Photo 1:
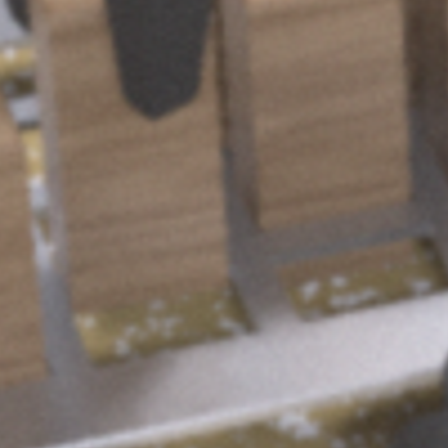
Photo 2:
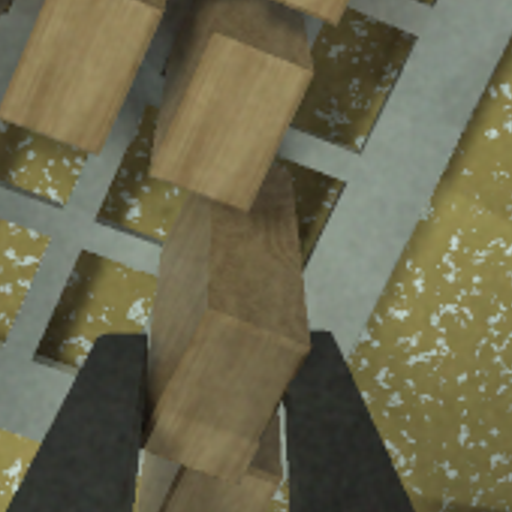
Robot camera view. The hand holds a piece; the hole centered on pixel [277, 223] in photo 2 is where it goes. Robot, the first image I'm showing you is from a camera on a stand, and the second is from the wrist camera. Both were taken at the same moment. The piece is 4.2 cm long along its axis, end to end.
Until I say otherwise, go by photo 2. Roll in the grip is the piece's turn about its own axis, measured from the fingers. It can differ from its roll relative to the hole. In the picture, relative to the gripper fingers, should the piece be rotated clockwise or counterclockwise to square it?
It should be rotated counterclockwise.
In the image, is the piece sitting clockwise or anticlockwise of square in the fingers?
clockwise
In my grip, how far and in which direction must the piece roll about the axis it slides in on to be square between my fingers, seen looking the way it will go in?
24° counterclockwise
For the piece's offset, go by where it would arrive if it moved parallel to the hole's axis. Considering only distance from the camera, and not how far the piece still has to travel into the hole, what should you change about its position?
Move it farther from the camera
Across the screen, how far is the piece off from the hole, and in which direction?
7.7 mm to the left
